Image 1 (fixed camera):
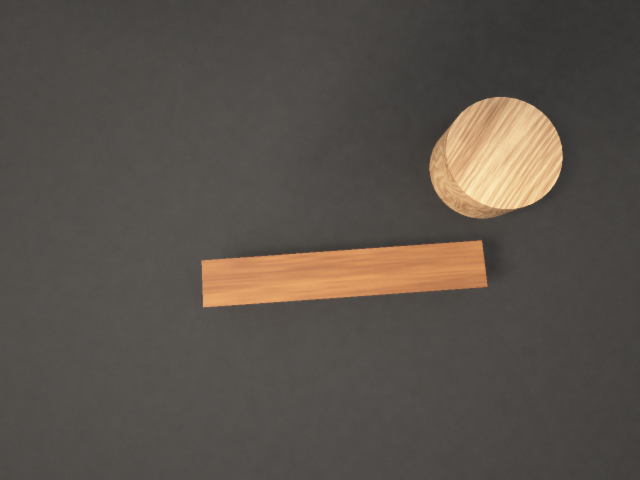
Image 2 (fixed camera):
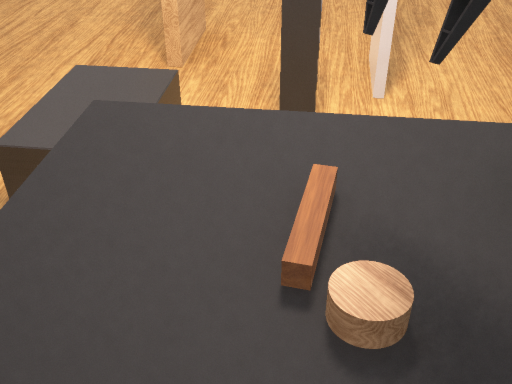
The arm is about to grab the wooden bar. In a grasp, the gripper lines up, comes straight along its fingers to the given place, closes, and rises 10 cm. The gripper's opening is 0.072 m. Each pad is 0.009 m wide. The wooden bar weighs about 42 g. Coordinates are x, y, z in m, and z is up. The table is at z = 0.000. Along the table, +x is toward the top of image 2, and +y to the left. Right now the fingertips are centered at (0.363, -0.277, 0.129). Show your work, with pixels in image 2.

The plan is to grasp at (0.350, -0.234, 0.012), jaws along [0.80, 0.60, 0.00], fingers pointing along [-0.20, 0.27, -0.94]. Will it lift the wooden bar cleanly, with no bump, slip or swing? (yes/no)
Open fingertips: (308, 162) and (364, 197)
Their height above the table: 0.012 m
Way in: clear.
The fingers overlap it by 0.012 m from their tips.
They only catch its edge, so the first finger pushes it aside.
Answer: no
